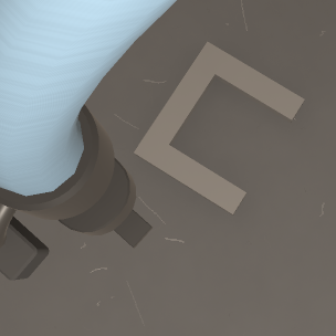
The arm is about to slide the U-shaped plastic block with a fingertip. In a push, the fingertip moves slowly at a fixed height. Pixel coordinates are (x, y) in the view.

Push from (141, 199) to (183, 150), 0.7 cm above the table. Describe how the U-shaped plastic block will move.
It slides along with almost no turn.
